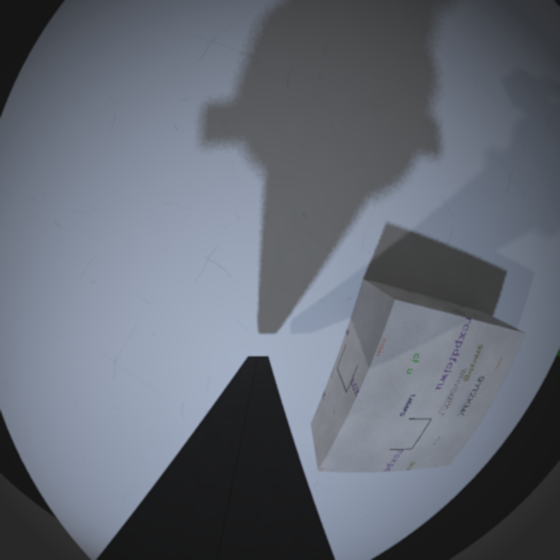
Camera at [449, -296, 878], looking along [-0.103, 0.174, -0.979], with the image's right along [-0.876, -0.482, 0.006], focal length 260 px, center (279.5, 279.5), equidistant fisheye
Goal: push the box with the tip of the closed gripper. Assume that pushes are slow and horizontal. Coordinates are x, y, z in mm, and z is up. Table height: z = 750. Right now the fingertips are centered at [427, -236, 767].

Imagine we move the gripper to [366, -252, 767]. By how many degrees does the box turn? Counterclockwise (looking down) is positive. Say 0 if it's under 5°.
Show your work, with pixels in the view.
The push goes from [258, 361] to [375, 382].
In the view, it goes mostly right.
The center of mass is at [419, 388]. Projected to the push's height, it's at [416, 385].
The push's line passes through the center of mass.
Pushing right, through the center of mass, slides it with almost no turn.
Answer: 0

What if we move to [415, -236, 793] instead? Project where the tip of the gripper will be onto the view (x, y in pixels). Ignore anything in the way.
[280, 404]

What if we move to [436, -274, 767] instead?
[280, 285]
